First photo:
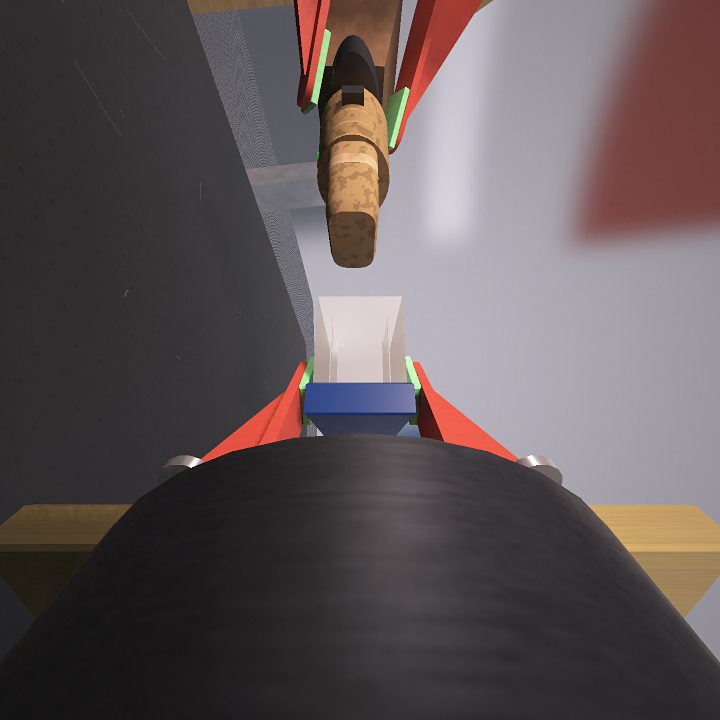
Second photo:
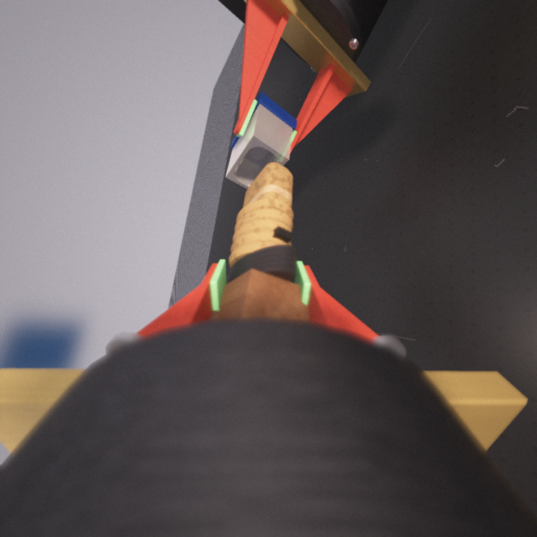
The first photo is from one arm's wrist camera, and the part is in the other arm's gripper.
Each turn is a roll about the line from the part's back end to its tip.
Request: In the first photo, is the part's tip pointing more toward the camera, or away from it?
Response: toward

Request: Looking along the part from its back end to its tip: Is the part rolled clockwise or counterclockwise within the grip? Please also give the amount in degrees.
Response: 31.0 degrees clockwise

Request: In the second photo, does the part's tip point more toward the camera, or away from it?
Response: away

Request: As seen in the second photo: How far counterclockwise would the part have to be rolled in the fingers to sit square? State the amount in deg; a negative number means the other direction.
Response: 31.0
